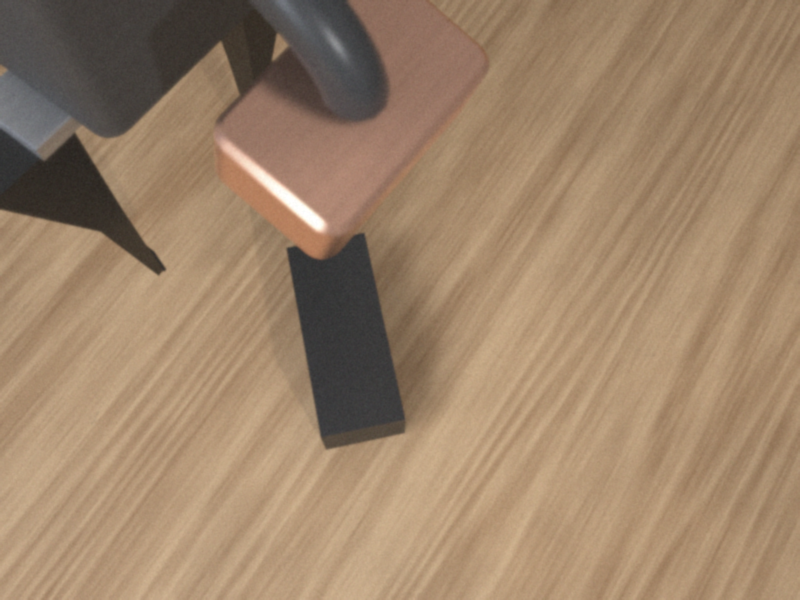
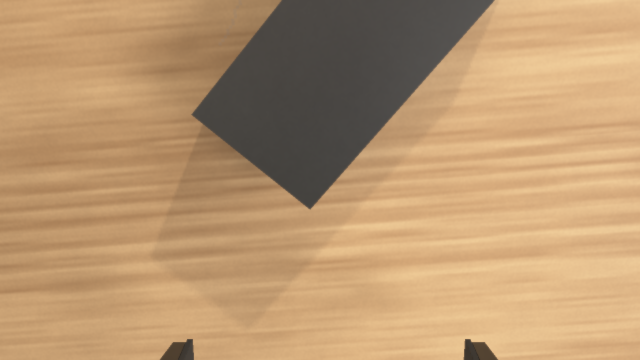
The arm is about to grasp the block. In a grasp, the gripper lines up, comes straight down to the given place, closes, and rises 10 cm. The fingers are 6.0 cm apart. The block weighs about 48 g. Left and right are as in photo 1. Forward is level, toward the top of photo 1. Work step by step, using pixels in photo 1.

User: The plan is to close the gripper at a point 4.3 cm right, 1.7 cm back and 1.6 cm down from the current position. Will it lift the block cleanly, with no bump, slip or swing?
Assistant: Open fingertips: (276, 318) and (371, 208)
Their height above the table: 0.5 cm
Way in: clear.
The fingers overlap it by 1.8 cm from their tips.
They meet a corner or a slope.
That's too steep for friction to hold.
Answer: No.
